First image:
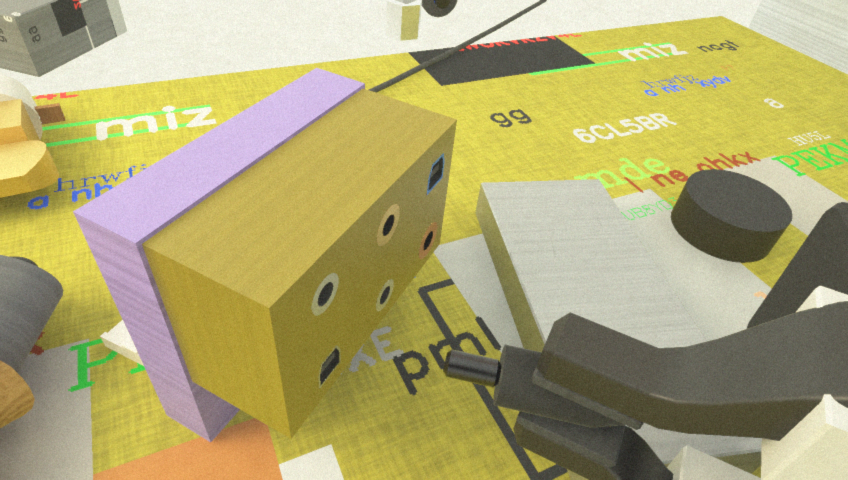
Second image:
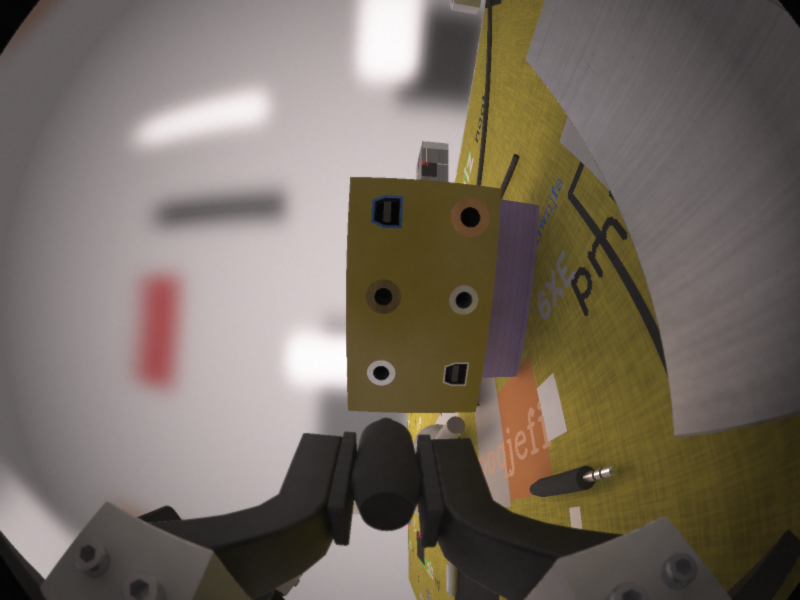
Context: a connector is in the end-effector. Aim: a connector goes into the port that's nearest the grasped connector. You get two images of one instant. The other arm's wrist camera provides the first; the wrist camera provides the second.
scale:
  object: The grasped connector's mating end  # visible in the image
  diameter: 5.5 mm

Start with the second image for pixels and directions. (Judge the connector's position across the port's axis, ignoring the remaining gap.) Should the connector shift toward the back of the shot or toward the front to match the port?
Toward the front
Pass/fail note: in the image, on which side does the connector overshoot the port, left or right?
Right
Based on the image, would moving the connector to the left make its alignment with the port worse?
No
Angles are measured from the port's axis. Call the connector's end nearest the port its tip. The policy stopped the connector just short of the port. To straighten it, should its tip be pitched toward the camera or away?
Its tip should be pitched toward the camera.
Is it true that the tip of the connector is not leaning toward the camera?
Yes
